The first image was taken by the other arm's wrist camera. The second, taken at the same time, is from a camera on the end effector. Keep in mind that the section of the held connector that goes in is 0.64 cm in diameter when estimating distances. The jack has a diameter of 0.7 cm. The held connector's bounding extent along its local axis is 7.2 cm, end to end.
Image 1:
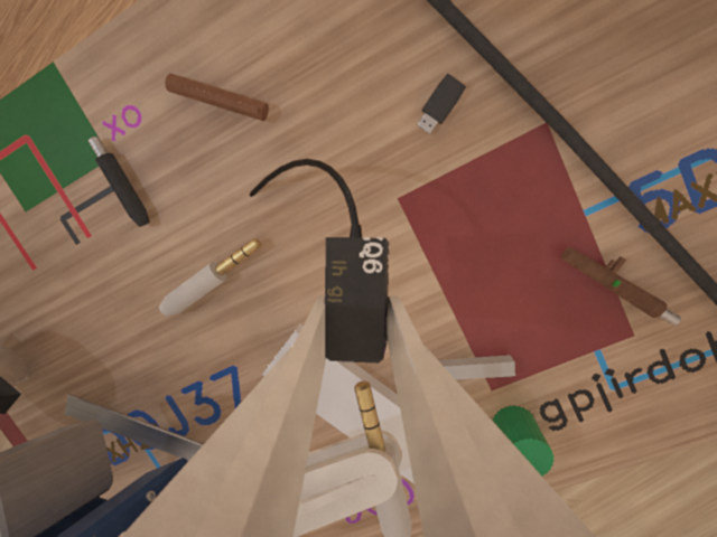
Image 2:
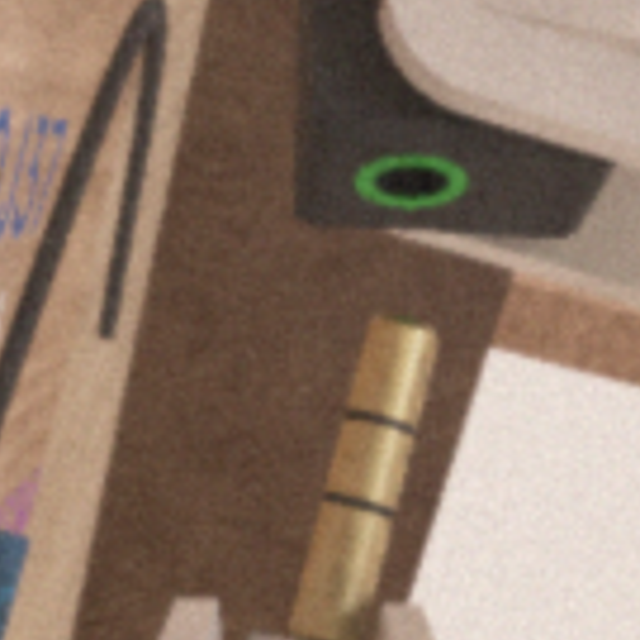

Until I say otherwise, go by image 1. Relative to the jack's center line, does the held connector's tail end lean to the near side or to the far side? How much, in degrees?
Far side, 11 deg

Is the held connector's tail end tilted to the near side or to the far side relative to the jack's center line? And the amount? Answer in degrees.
Far side, 11 deg

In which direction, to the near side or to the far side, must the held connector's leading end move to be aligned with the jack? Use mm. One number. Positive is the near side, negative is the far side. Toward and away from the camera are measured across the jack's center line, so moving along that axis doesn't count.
-0.4

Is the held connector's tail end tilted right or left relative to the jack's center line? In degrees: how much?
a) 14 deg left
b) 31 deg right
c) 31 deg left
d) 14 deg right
d

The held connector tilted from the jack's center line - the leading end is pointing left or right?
Left

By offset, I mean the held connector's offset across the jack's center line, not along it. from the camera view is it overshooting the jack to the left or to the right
to the right
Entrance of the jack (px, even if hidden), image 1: (353, 351)
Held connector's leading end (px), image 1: (361, 383)
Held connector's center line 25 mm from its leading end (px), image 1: (375, 441)
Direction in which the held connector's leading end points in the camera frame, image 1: [-0.22, -0.95, -0.20]
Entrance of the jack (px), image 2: (411, 181)
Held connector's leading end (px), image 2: (406, 321)
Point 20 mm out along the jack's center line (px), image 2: (410, 393)
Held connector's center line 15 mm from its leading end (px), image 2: (364, 484)
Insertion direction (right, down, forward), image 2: [0.02, -0.95, 0.30]
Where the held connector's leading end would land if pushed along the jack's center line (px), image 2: (406, 197)
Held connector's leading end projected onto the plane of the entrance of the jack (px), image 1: (362, 351)
